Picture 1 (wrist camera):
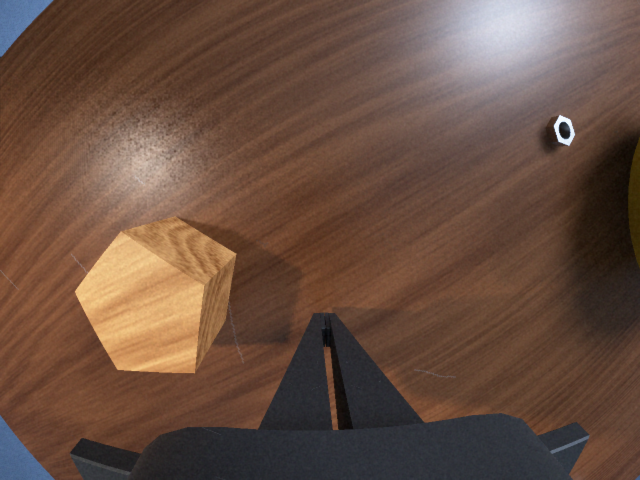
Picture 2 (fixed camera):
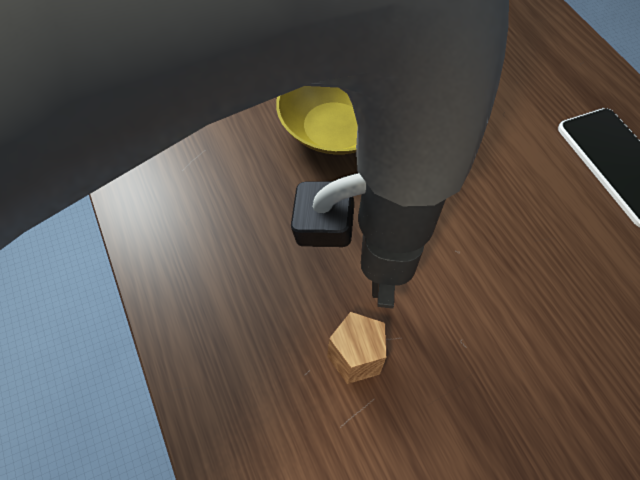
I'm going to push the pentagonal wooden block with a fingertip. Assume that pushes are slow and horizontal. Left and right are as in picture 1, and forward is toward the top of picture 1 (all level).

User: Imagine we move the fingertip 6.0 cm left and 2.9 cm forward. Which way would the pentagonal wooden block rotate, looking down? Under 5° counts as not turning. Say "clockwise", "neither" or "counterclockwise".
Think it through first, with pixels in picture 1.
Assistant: The push goes from (324, 321) to (166, 246).
In picture 1, it goes mostly left.
The center of mass is at (164, 292). Projected to the push's height, it's at (174, 284).
The push's line passes above the center of mass.
Pushing left, above the center of mass, turns it counterclockwise.
Answer: counterclockwise
